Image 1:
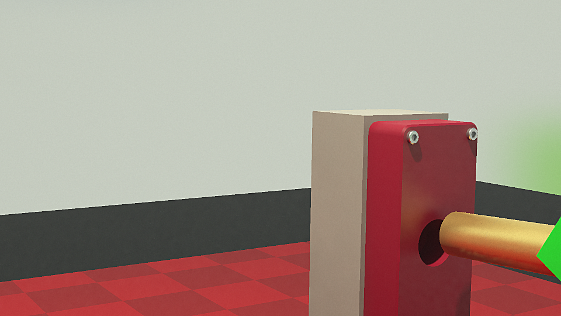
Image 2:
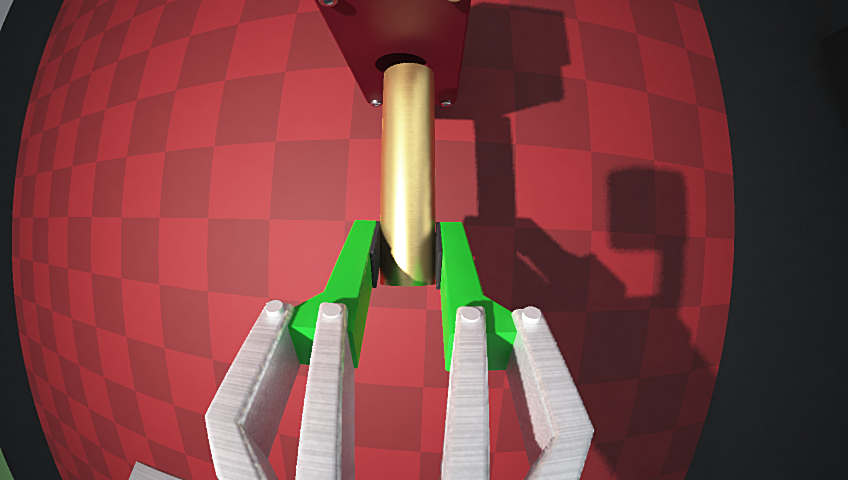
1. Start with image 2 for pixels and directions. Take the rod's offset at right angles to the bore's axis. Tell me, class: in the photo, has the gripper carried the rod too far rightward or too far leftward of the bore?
It has carried it too far rightward.
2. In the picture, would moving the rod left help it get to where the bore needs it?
Yes
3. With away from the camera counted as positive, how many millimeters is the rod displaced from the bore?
-5.7 mm
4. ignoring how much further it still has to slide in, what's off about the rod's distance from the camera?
it's too close
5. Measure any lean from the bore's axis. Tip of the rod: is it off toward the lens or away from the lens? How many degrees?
Away from the lens, 3.1°
